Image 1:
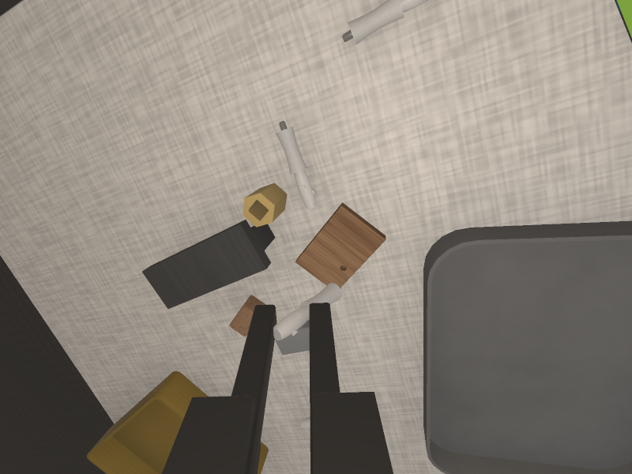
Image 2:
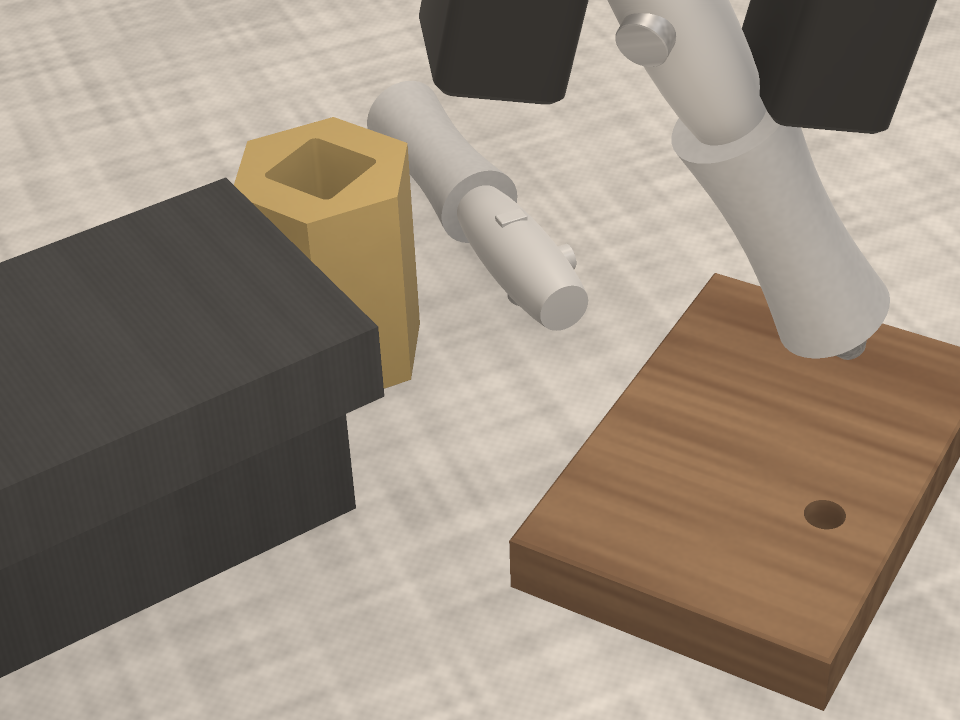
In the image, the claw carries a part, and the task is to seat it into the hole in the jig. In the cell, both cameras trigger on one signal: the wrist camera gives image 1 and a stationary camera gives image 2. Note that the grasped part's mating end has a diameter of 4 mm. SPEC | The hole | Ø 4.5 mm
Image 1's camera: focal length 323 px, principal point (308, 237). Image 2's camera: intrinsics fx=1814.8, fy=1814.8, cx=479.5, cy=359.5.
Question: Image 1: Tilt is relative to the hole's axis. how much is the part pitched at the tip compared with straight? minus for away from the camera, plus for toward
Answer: +5°
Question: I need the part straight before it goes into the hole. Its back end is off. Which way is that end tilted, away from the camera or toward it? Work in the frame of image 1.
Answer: Away from the camera.
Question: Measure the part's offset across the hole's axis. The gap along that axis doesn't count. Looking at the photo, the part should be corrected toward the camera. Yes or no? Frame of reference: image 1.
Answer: Yes
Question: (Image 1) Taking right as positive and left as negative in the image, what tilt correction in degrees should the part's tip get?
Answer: -26°
